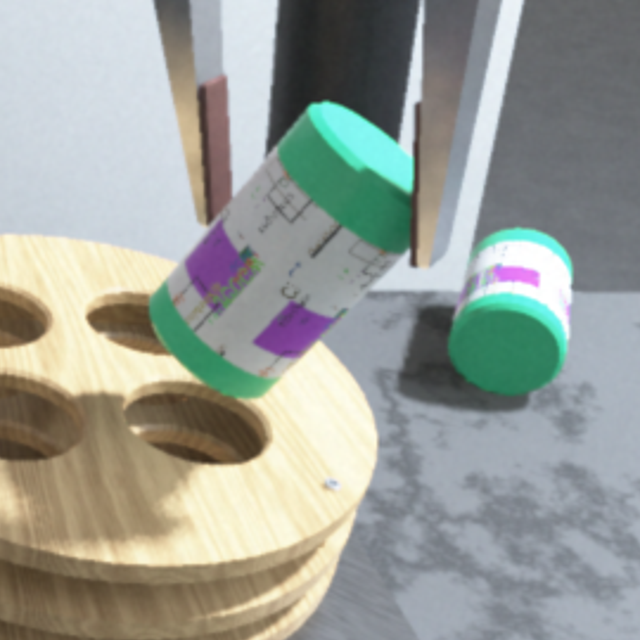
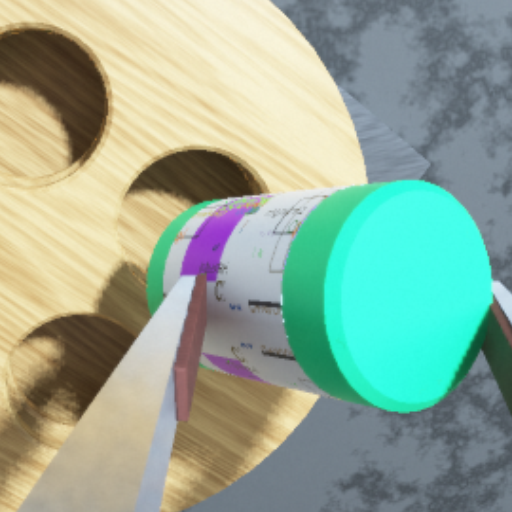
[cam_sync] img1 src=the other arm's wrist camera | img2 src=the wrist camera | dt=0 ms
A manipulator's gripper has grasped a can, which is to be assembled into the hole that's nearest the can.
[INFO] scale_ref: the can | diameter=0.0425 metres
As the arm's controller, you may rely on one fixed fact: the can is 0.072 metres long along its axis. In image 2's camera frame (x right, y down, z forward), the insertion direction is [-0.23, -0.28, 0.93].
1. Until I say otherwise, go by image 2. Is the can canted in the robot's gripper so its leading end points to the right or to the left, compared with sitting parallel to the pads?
Left

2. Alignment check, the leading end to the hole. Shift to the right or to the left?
Left

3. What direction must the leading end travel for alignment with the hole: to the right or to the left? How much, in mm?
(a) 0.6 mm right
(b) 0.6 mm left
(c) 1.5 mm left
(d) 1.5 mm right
c

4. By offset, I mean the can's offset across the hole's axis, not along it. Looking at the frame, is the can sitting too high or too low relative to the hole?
Too low

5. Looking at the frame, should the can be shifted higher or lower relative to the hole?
Higher

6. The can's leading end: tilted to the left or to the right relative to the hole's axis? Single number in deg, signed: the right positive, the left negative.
-21

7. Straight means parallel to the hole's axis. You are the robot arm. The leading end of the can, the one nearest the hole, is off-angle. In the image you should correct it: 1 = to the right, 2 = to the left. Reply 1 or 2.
1

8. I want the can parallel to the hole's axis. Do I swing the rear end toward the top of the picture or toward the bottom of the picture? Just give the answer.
Down

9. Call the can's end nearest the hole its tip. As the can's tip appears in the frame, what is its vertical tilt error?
Tip tilted down

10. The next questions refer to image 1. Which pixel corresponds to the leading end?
(206,346)

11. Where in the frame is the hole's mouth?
(196,417)

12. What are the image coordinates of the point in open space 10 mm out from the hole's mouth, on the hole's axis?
(203,389)

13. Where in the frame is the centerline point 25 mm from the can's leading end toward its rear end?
(262,285)

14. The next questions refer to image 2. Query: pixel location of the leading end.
(219,284)

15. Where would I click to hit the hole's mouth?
(195,228)

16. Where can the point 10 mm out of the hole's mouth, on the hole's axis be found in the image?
(201,235)

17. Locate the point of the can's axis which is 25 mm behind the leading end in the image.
(275,288)

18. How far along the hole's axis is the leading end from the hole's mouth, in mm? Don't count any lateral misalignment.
29.0 mm

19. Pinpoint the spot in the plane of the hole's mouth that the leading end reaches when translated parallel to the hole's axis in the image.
(201,258)

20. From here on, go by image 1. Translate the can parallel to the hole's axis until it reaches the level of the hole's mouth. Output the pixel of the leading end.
(183,429)

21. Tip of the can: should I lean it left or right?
Right.

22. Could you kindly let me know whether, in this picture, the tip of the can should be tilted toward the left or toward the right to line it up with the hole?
The tip should be tilted toward the right.
